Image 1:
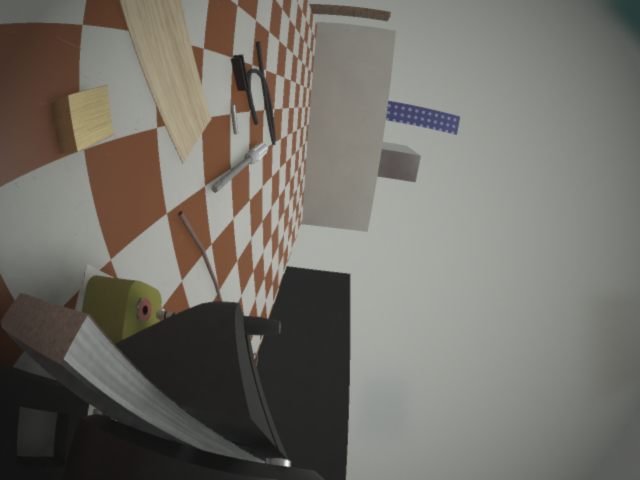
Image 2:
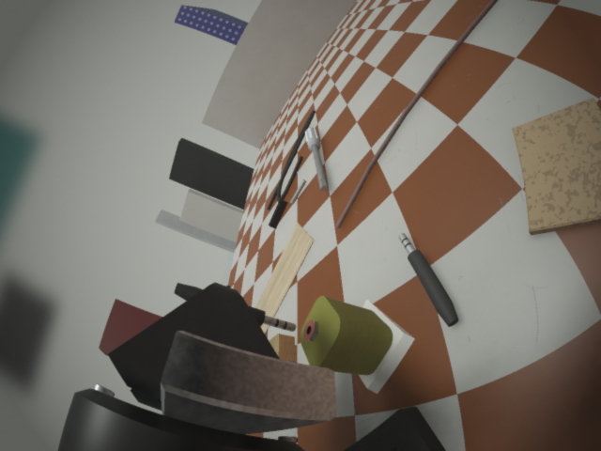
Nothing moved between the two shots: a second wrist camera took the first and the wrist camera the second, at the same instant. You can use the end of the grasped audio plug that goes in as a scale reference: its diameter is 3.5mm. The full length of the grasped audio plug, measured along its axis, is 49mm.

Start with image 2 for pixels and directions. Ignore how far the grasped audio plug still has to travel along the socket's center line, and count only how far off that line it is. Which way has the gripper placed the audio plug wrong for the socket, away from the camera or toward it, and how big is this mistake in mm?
Toward the camera, 0.7 mm.

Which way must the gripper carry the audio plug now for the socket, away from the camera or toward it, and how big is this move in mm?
Away from the camera, 0.7 mm.

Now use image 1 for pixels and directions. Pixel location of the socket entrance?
(145, 310)

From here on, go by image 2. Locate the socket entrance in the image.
(308, 330)

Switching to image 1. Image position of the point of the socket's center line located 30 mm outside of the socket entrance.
(210, 319)

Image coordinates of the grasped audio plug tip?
(157, 314)

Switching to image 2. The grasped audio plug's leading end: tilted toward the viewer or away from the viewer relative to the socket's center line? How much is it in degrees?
0 deg

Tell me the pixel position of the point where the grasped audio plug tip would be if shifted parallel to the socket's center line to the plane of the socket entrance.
(309, 331)

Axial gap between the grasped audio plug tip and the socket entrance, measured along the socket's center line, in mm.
6.7 mm

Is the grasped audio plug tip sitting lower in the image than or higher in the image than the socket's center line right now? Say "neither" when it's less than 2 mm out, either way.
neither

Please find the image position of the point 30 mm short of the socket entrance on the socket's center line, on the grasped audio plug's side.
(239, 310)

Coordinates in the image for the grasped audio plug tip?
(294, 328)

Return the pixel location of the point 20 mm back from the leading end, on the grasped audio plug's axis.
(247, 314)

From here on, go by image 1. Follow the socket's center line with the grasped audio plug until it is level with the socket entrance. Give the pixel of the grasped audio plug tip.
(144, 312)

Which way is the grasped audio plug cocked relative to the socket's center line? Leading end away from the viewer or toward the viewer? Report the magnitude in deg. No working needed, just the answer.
0 deg
